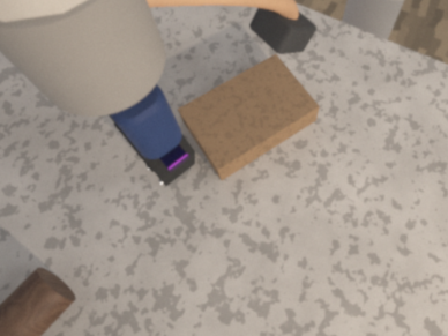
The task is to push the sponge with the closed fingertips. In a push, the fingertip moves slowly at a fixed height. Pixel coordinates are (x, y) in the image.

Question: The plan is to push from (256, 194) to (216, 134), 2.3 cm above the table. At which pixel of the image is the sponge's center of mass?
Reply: (249, 115)

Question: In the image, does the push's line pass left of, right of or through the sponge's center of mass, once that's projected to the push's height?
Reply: Left of it

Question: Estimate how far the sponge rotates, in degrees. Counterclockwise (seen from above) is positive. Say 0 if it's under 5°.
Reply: -27
